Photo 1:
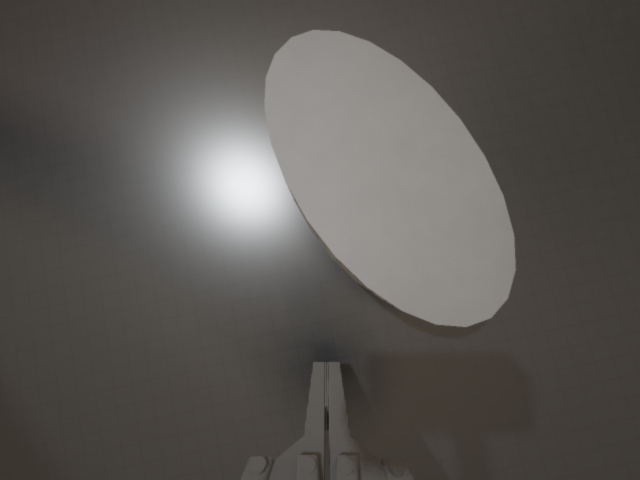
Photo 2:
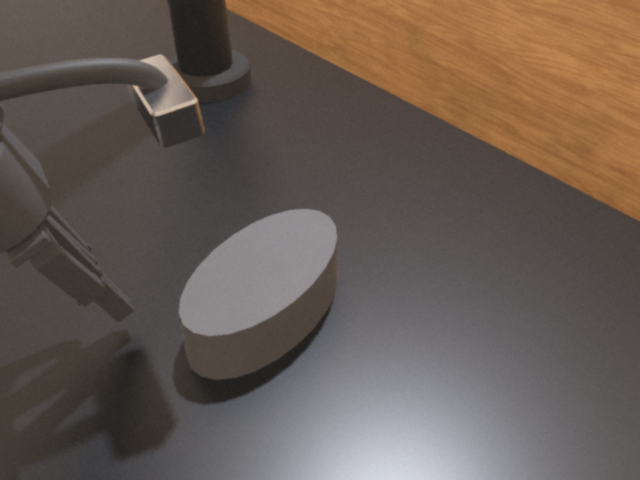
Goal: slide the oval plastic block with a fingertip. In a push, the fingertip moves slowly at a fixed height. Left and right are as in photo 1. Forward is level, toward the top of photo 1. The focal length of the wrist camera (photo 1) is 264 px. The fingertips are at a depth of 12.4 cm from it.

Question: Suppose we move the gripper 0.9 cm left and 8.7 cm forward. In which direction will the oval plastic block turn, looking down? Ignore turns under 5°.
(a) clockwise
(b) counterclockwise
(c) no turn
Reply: a
